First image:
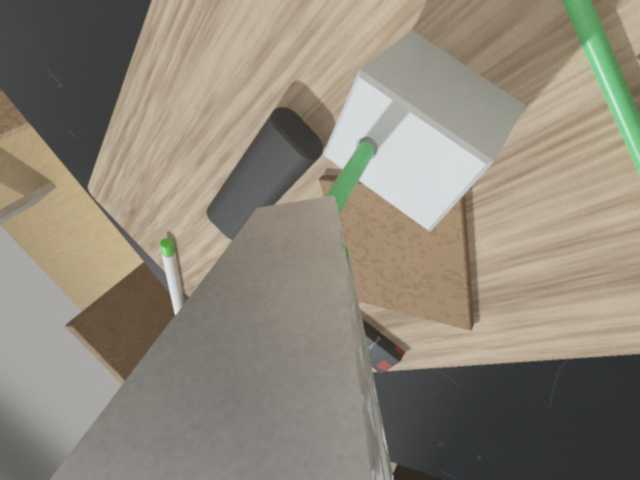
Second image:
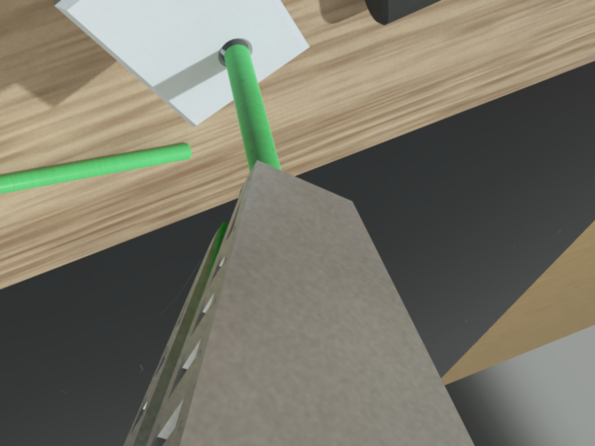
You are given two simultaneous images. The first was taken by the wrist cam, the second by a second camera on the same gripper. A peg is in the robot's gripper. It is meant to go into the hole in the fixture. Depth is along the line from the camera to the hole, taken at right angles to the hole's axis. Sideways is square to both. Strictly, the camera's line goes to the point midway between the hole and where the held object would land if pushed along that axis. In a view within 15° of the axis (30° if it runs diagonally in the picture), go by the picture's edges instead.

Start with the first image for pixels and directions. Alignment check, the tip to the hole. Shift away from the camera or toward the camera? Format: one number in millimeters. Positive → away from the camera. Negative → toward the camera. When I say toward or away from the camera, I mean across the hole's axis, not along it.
0
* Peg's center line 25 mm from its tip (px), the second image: (257, 138)
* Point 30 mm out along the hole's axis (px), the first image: (311, 203)

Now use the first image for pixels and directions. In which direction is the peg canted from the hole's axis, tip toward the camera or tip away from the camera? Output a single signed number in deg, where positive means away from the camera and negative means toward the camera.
9
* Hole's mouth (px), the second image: (235, 53)
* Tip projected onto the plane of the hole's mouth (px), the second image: (235, 52)
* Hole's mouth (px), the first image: (366, 147)

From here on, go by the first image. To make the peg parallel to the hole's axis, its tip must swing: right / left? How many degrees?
Right, 7°

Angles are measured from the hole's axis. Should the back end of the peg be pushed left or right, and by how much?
Left, 7°
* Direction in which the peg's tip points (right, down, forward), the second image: [-0.21, -0.78, 0.59]
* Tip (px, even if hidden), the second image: (236, 54)
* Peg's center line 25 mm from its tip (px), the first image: (338, 195)
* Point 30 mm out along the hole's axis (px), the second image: (290, 159)
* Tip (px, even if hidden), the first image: (366, 149)
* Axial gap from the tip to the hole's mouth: 1 mm
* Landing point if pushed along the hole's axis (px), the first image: (367, 148)
